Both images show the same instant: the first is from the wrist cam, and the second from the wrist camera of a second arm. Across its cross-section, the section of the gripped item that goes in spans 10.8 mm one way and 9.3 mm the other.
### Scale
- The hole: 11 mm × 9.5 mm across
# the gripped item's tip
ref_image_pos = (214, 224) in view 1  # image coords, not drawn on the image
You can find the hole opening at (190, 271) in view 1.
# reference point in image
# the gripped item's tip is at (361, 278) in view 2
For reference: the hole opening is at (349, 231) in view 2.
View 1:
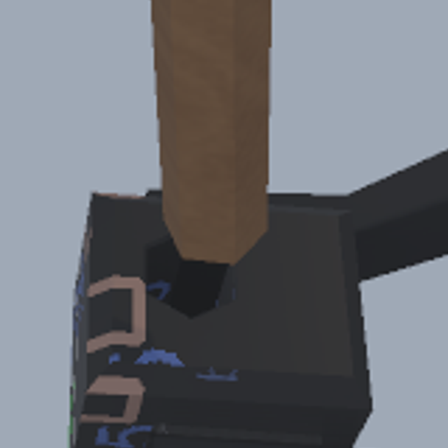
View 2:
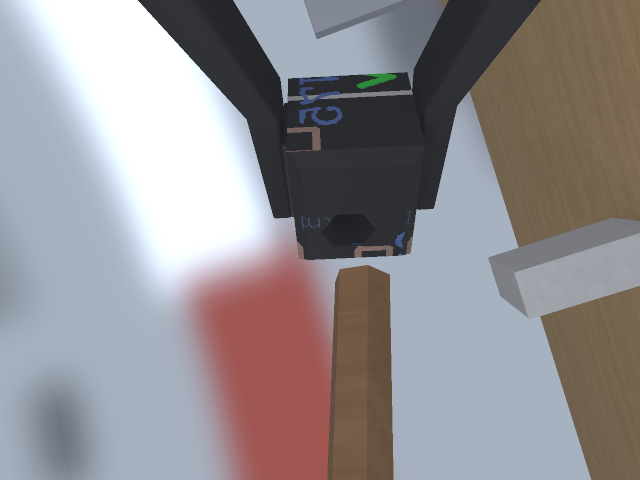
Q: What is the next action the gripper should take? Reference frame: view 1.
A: Tilt the gripped item's tail end 10° to the right and 2° nearer to the camera, pivoting on its tip. Turn it 20° clockwise, as seen from its tail end. Move the gripped item 1.1 mm to the left and 1.4 mm further from the camera. Then slide it straight in.
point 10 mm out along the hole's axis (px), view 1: (204, 223)
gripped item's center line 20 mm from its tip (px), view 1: (212, 94)
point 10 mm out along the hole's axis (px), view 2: (352, 270)
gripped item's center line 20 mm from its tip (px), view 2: (360, 384)
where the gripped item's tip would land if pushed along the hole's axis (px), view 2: (357, 229)
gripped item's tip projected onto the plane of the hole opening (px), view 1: (197, 285)
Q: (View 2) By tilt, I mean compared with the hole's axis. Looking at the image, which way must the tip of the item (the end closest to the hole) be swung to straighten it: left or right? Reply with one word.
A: left
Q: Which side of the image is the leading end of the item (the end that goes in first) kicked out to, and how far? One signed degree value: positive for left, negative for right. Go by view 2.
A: -5°
